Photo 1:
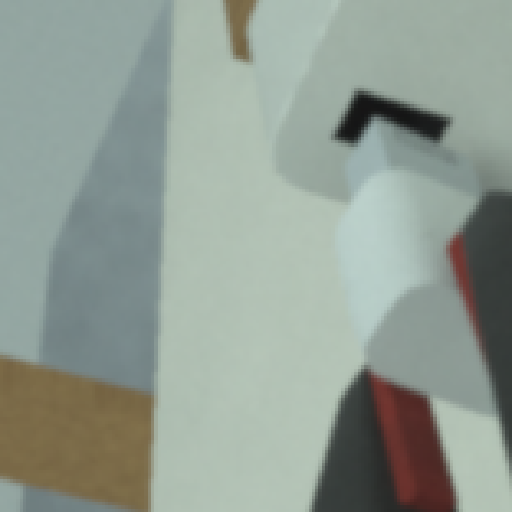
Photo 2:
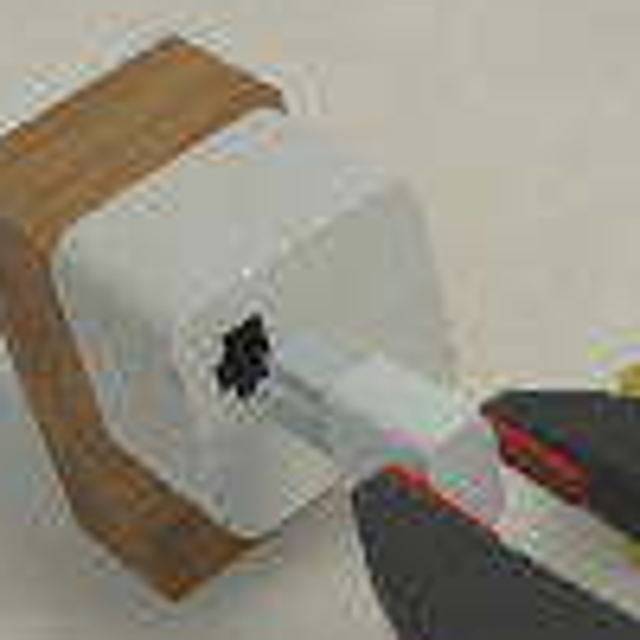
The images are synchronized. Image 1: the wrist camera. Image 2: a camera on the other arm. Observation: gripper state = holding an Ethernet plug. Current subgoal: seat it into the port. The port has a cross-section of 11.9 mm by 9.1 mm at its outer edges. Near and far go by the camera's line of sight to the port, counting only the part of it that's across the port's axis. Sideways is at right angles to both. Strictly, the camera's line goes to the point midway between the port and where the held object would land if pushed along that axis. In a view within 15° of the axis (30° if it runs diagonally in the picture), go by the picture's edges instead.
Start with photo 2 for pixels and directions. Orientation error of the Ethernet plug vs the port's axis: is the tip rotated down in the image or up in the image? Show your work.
Tip at [290, 379]
30 mm back along its center line: [441, 470]
If it were straight, that would be at [439, 477]
The difference has a component of 7.5 px up in the image
At about 8.1 px/mm, that's 7.5 / 8.1 = 0.9 mm
Its back end leans asin(0.9 / 30) = 2° that way, so its tip points down in the image
Answer: down

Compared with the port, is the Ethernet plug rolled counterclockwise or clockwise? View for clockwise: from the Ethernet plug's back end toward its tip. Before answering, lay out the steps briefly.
Across its tip, its midline runs from [264, 395] to [316, 363]
Matched to the port, that would run from [265, 397] to [315, 361]
So it's rolled about 5° clockwise
Answer: clockwise
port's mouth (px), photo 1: [391, 128]
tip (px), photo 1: [405, 160]
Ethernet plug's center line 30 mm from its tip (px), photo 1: [454, 321]
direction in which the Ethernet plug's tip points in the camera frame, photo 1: [0.01, -0.58, 0.82]
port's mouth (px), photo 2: [250, 358]
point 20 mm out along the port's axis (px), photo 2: [343, 420]
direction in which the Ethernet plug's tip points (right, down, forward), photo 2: [-0.70, -0.30, 0.65]
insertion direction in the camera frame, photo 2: [-0.69, -0.33, 0.64]
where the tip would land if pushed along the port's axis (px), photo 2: [254, 354]
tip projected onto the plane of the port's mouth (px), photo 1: [393, 123]

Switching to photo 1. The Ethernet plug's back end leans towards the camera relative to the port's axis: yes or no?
yes

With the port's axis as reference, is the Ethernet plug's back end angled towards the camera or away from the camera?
towards

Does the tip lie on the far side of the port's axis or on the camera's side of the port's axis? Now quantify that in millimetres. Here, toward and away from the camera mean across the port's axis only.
camera's side, 0.6 mm

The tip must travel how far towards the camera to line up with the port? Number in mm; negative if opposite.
-0.6
